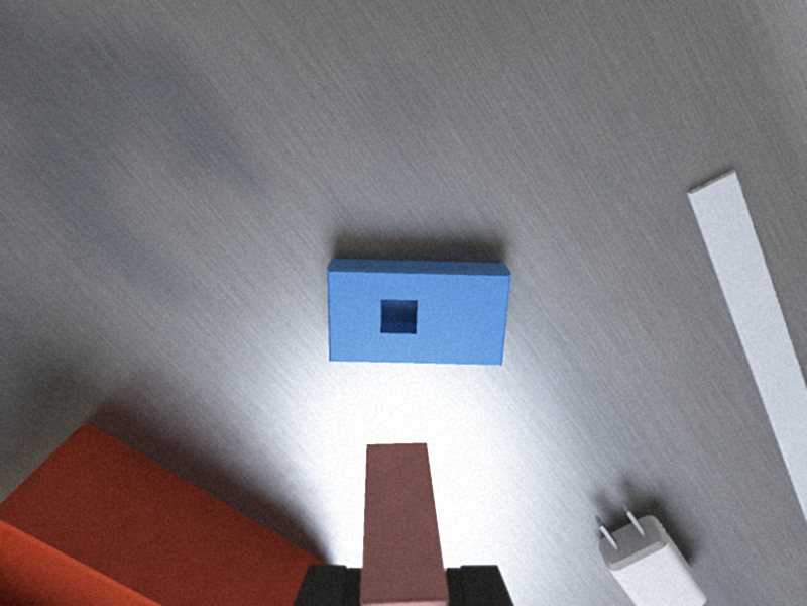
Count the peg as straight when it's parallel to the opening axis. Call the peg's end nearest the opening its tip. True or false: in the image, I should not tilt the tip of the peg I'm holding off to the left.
True
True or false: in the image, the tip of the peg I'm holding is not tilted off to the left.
False
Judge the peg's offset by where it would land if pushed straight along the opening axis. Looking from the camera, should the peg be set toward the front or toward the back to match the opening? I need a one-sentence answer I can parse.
It should be set toward the back.
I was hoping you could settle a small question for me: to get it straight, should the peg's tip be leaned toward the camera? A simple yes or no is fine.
No
